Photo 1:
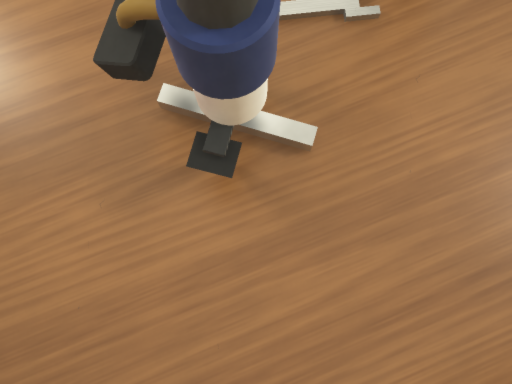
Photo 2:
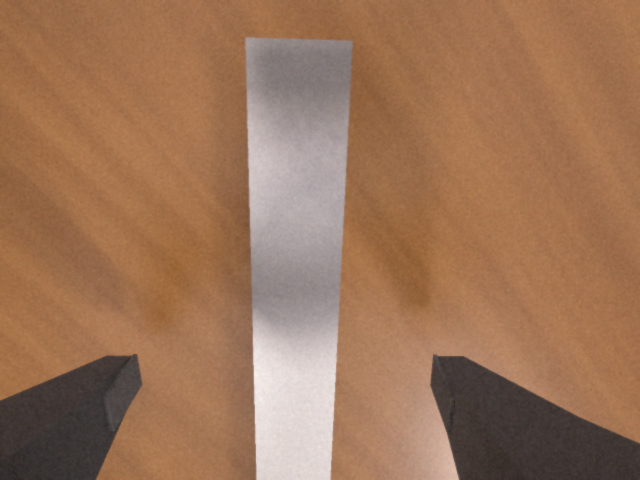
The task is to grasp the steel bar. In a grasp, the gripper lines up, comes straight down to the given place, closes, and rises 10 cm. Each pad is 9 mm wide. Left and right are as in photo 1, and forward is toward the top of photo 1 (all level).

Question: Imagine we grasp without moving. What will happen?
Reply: It's held firmly, and lifts cleanly.
